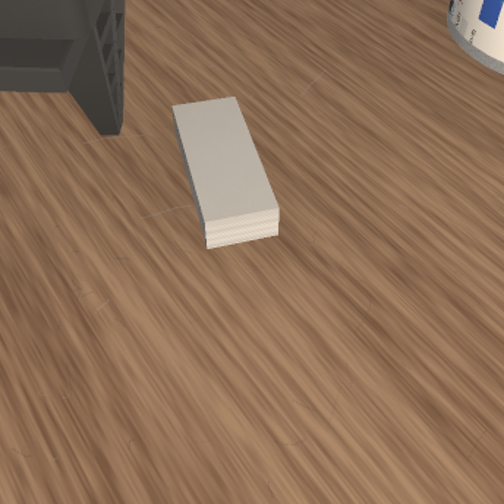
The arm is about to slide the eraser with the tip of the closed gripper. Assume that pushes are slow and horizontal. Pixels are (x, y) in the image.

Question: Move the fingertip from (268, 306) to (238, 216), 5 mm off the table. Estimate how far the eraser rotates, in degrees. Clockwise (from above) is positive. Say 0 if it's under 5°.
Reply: 0
